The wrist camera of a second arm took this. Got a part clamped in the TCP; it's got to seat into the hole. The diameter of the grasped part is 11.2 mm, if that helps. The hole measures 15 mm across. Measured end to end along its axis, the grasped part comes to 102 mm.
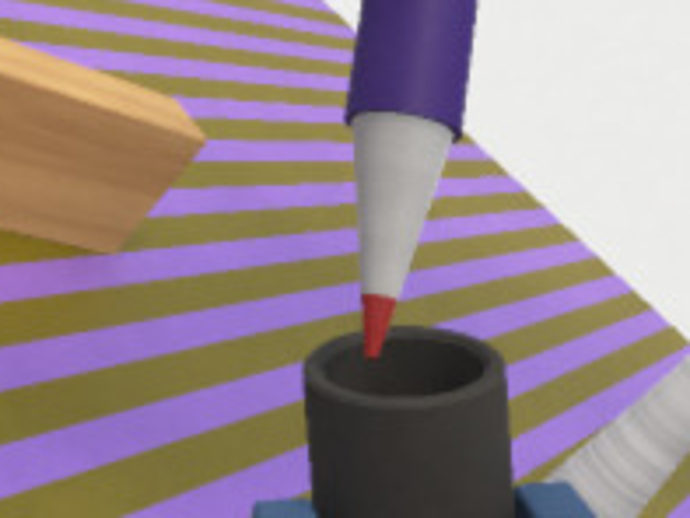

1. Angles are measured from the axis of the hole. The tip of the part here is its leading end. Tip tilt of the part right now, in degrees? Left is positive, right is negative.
+12°
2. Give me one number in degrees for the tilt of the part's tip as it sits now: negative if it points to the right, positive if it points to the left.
+12°
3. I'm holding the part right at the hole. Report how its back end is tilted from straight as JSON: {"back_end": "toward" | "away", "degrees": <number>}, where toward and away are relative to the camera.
{"back_end": "away", "degrees": 31}
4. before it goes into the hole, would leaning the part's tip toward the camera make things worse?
yes
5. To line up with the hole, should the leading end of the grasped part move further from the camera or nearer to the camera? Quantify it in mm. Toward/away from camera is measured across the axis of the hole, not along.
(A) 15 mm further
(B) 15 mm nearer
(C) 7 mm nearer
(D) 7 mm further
D
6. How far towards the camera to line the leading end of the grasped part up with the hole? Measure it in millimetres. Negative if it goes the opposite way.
-7
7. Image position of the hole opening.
(402, 361)
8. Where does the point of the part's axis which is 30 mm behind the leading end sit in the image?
(413, 47)
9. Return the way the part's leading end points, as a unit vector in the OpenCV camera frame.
[-0.20, 0.91, -0.36]
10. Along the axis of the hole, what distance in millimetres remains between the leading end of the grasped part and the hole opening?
3 mm
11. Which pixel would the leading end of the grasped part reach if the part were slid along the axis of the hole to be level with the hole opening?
(373, 393)
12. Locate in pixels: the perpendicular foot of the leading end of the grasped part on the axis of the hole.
(400, 327)
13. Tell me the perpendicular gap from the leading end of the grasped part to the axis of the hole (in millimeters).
7 mm
